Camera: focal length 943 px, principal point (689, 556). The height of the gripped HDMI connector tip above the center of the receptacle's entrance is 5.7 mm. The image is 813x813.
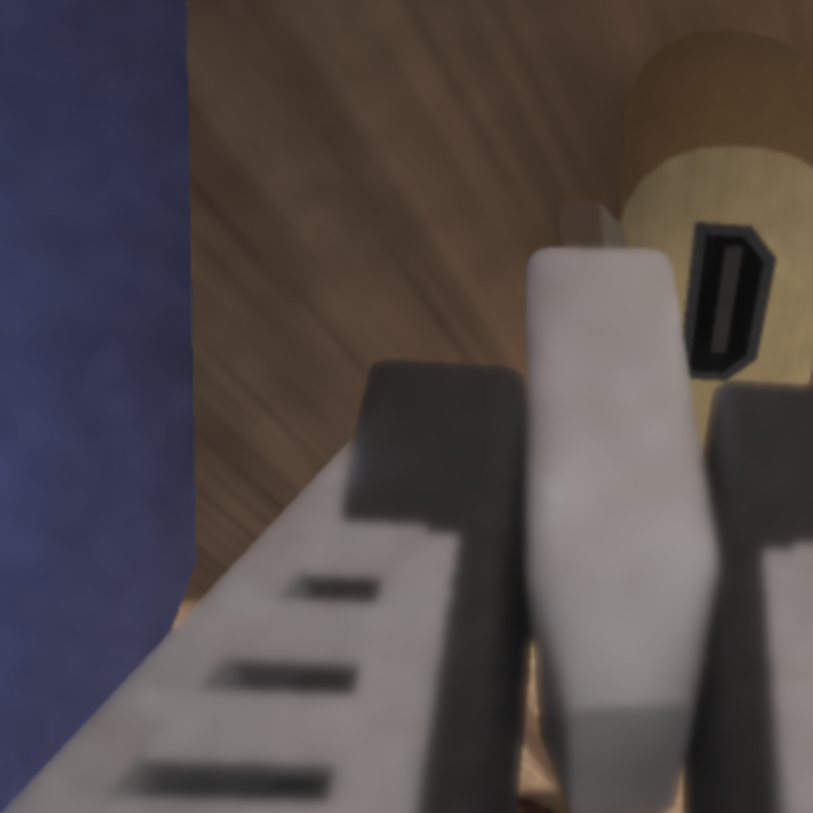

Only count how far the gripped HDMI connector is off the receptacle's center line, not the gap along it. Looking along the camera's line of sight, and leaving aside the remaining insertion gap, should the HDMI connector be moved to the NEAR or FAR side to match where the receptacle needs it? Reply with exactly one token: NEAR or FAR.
FAR
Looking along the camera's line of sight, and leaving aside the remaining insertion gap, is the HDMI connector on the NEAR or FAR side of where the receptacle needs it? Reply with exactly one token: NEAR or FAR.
NEAR
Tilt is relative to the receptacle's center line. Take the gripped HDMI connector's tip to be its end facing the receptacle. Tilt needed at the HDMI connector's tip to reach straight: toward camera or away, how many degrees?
Toward, 1.7°
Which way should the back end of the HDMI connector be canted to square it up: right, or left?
It should be canted left.
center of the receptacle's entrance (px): (726, 308)
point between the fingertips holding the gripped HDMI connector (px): (615, 487)
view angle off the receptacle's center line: 39.6 deg
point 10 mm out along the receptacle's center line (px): (730, 392)
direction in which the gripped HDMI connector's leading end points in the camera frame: [-0.11, -0.79, 0.60]
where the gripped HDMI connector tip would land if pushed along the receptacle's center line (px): (595, 238)
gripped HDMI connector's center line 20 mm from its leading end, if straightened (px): (575, 490)
